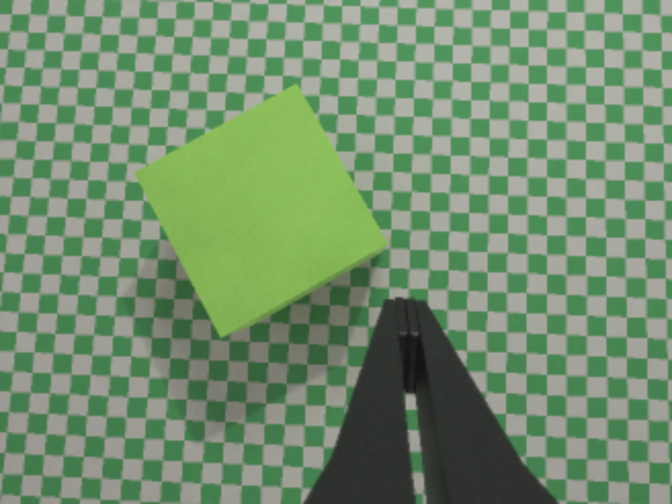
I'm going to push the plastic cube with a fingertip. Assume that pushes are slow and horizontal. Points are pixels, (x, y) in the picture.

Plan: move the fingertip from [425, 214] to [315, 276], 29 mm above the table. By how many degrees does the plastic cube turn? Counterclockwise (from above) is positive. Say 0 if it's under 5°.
-39
